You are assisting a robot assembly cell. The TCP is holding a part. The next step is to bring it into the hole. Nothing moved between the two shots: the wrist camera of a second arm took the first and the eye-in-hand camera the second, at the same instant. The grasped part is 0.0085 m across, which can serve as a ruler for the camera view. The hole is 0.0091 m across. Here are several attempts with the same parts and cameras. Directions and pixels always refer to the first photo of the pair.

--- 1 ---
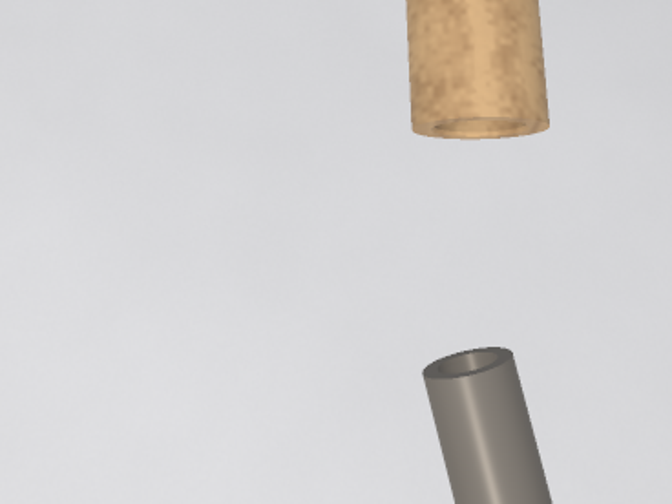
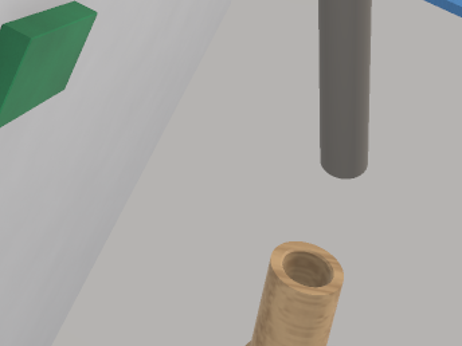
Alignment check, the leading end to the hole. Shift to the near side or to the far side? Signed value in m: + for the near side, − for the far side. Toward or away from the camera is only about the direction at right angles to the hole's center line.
-0.0026

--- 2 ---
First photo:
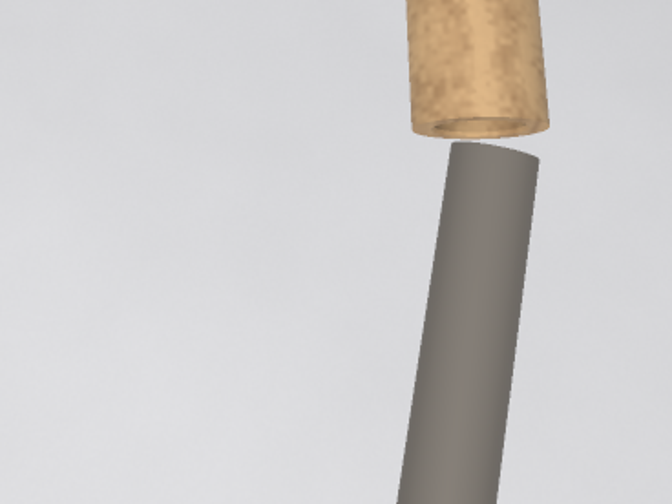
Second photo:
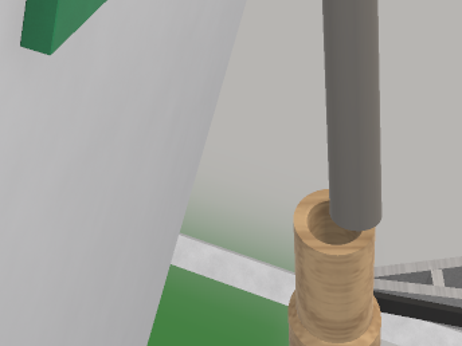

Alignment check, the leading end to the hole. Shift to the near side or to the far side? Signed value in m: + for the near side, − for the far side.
-0.0034
